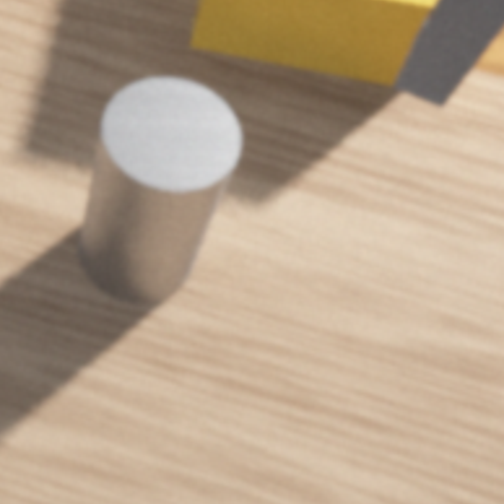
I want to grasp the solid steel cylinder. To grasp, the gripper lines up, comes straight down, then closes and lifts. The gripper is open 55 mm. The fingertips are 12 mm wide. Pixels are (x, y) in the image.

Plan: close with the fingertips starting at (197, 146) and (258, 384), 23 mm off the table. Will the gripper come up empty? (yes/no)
yes
